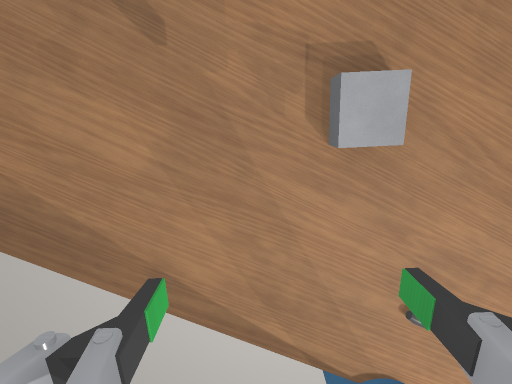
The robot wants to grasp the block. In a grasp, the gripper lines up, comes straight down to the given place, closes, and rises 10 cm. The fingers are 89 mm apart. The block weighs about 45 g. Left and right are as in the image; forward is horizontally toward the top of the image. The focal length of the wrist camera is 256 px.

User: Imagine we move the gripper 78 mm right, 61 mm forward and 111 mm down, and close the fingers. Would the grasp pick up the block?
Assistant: Yes

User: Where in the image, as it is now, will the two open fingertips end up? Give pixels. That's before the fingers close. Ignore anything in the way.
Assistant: [313, 121] and [433, 116]

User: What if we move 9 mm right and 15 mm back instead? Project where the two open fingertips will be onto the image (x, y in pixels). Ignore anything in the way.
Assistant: [194, 323] and [417, 313]

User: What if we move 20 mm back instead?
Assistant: [171, 334] and [392, 324]

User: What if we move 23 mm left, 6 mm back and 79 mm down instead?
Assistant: [169, 224] and [300, 219]

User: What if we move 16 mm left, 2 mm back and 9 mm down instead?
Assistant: [135, 283] and [350, 274]
